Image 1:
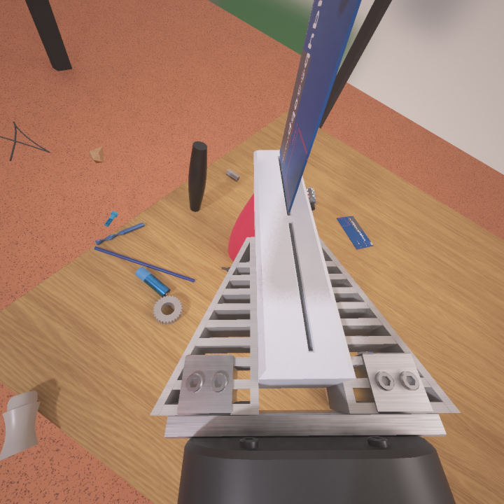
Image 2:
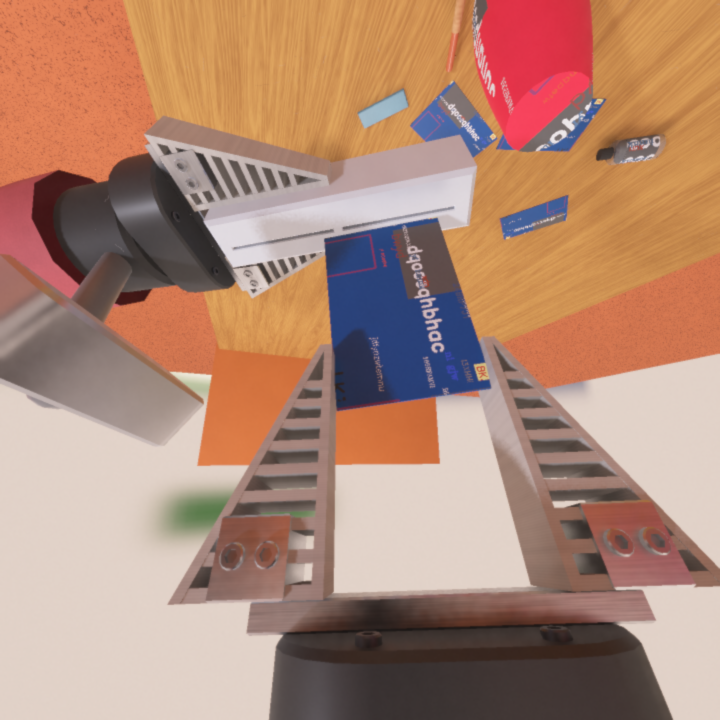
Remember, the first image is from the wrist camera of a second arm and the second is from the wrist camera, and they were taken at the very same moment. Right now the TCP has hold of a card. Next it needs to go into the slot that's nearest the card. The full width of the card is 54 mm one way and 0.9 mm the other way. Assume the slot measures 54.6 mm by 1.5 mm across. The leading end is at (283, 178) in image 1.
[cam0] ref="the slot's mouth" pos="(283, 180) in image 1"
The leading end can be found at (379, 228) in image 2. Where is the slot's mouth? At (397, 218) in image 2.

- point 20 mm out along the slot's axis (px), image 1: (287, 144)
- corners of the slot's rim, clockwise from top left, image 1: (278, 155), (280, 155), (290, 213), (287, 213)
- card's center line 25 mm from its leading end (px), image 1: (298, 122)
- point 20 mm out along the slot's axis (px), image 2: (401, 243)
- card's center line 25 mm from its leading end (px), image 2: (387, 267)
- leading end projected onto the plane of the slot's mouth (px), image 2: (378, 219)
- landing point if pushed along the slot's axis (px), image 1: (282, 191)
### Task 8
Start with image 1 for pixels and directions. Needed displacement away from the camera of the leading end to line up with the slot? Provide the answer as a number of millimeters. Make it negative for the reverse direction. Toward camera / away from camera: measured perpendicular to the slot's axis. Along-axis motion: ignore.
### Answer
9.2
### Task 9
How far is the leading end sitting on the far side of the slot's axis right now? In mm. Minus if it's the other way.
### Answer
-9.2
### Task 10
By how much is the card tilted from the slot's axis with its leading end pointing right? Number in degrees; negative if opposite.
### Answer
-7.4
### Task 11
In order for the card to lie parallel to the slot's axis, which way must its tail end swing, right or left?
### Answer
left
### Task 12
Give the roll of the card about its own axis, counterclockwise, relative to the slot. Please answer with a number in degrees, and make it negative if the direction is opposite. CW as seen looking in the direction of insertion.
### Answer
-1.7
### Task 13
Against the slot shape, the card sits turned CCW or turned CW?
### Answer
CW
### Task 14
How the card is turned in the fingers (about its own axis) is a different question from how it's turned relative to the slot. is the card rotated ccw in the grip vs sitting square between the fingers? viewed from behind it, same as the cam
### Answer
yes
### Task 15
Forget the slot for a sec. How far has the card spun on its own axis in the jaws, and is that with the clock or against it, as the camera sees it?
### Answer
5.9 degrees against the clock
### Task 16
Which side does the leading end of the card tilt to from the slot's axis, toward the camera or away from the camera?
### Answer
toward
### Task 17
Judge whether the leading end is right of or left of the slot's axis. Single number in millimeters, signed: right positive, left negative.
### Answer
0.0
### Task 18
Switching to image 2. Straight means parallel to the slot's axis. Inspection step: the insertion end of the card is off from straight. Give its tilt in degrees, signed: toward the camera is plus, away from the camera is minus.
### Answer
8.1°
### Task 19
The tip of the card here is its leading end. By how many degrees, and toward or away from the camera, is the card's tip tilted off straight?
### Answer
8.1 degrees, toward the camera.
